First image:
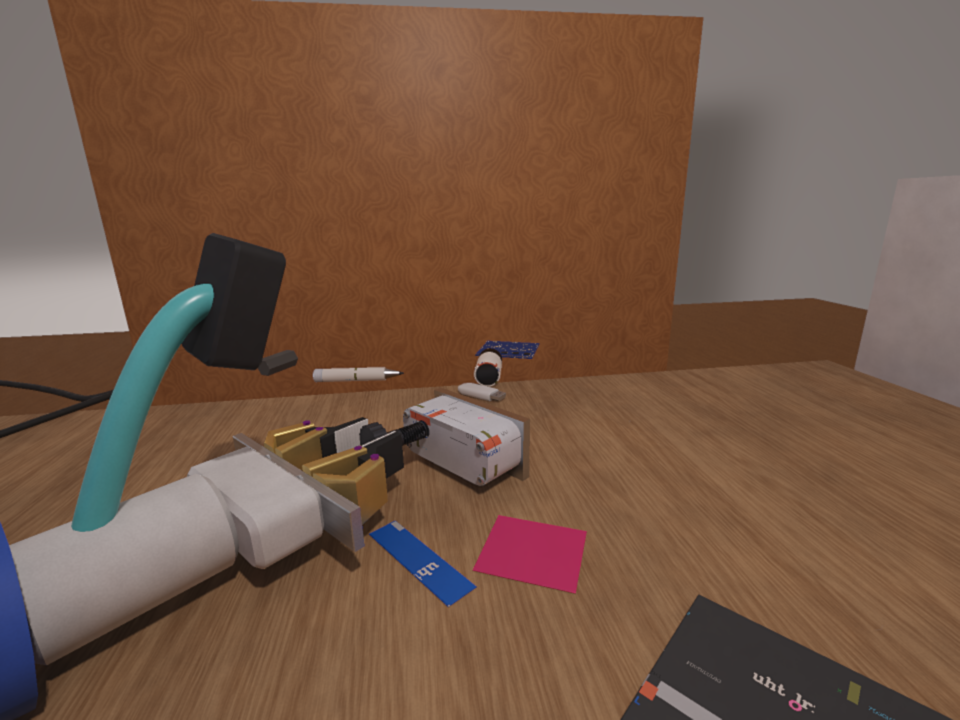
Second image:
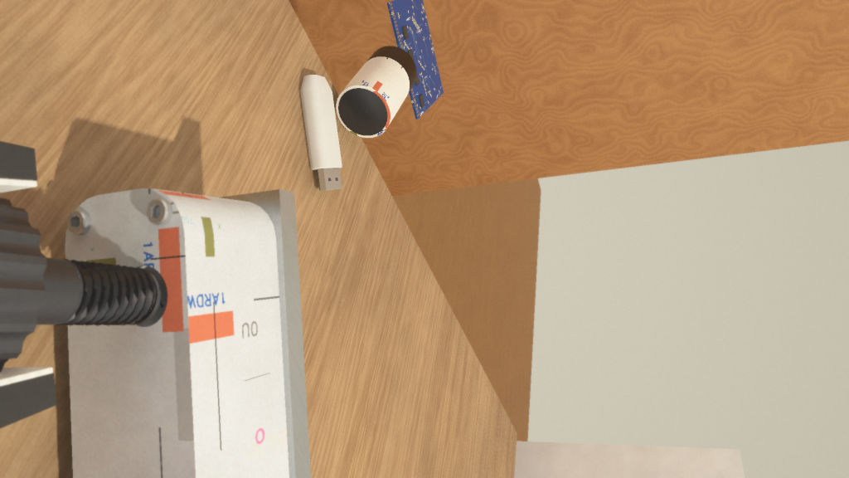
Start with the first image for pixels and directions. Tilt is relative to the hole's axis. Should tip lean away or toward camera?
away

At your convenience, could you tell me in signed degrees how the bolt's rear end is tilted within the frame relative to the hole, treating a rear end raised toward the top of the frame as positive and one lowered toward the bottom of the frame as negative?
+4°

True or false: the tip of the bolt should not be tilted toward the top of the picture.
False
